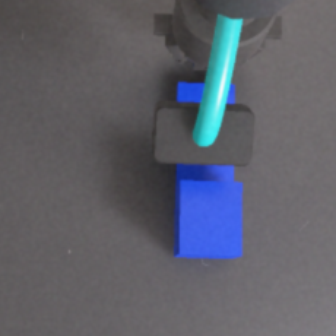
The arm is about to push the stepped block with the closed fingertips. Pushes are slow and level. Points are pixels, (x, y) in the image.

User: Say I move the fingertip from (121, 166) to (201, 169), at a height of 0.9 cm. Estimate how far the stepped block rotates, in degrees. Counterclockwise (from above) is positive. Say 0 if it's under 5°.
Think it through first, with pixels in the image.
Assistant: In the image, it goes mostly right.
The center of mass is at (206, 196).
The push's line passes above the center of mass.
Pushing right, above the center of mass, turns it clockwise.
Answer: -27
